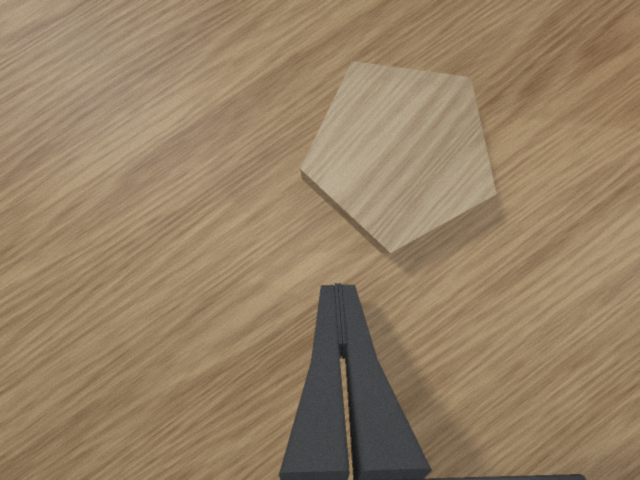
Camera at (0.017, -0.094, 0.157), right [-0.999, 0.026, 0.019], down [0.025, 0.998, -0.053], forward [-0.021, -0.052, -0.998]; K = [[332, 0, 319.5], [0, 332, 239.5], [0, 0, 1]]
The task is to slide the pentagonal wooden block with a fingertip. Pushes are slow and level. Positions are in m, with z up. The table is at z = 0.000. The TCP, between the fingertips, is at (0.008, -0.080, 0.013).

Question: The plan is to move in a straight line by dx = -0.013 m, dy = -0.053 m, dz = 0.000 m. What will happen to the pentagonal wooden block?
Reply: It slides, and turns clockwise by about 10° (seen from above).
